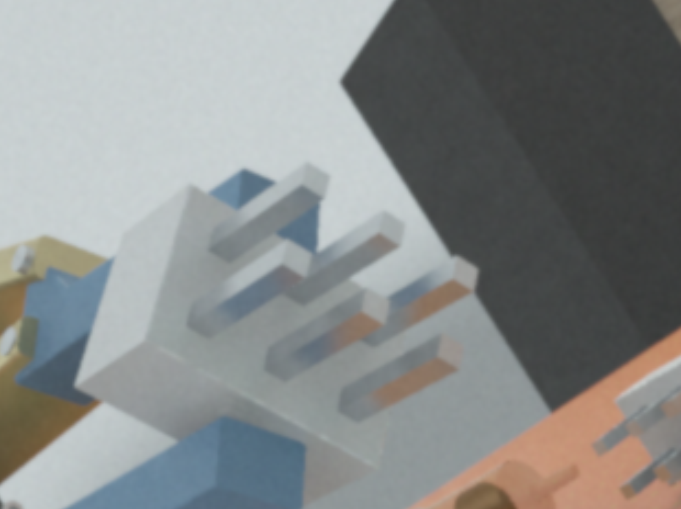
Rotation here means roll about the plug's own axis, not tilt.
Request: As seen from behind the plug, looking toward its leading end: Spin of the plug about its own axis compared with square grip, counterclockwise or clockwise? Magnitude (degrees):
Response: 10.0° counterclockwise

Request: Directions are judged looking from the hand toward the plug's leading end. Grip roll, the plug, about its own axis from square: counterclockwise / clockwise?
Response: counterclockwise

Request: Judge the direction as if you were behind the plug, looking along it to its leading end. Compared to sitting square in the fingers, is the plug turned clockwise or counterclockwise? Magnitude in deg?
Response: 10.0° counterclockwise

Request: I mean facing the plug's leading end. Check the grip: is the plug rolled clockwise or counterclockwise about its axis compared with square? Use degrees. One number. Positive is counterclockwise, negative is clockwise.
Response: -10.0
